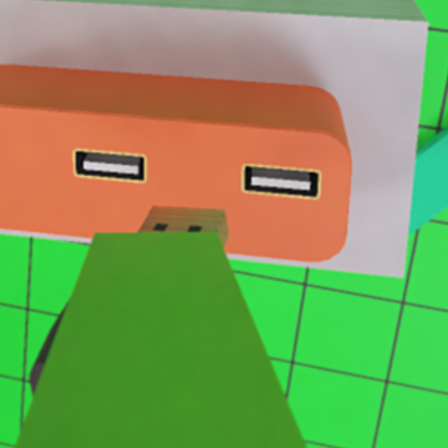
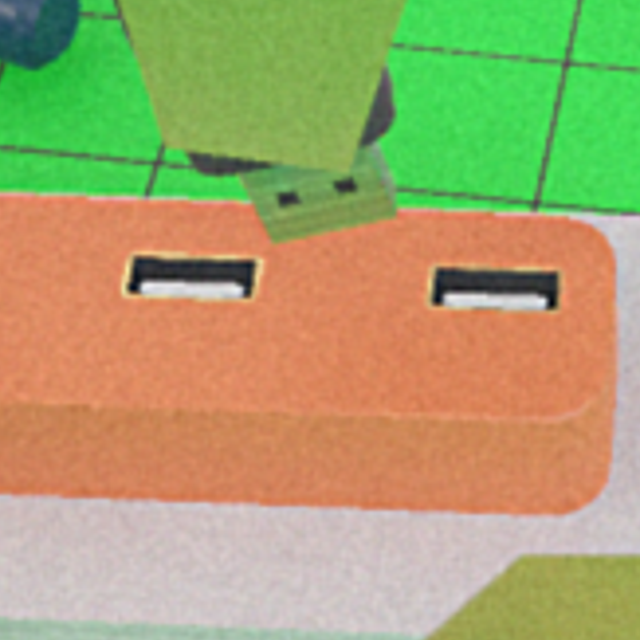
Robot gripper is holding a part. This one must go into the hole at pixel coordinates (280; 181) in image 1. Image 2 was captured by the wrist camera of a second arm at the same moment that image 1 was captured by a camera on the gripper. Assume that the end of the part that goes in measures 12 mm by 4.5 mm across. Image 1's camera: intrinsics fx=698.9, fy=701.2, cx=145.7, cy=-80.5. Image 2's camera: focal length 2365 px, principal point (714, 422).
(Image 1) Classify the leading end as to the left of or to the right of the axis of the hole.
Left
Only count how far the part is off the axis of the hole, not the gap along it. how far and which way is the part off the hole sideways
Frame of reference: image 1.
14.0 mm left
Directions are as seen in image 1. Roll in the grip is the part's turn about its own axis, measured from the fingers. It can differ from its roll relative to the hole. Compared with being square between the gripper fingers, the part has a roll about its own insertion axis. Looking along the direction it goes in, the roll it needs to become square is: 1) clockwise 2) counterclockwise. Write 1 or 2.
1
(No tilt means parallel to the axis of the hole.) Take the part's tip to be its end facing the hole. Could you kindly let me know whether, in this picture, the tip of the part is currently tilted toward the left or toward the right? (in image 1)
The tip is tilted toward the right.
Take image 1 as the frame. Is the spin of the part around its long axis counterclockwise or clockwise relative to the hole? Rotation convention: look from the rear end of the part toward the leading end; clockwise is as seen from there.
Counterclockwise
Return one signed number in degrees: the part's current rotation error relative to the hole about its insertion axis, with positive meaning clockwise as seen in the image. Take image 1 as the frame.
-10
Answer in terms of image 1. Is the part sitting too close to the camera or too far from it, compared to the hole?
Too far
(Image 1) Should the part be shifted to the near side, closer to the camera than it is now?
Yes
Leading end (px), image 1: (190, 219)
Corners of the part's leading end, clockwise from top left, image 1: (152, 204), (225, 208), (230, 235), (156, 230)
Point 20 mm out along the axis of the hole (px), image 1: (285, 264)
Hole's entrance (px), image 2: (495, 288)
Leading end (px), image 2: (334, 216)
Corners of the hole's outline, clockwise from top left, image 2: (434, 267), (560, 271), (557, 310), (429, 305)
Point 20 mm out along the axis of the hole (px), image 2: (482, 149)
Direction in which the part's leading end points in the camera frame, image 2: [0.17, 0.59, 0.79]
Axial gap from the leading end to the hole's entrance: 11.1 mm
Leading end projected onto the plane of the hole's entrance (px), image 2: (347, 290)
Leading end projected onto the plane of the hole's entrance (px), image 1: (196, 178)
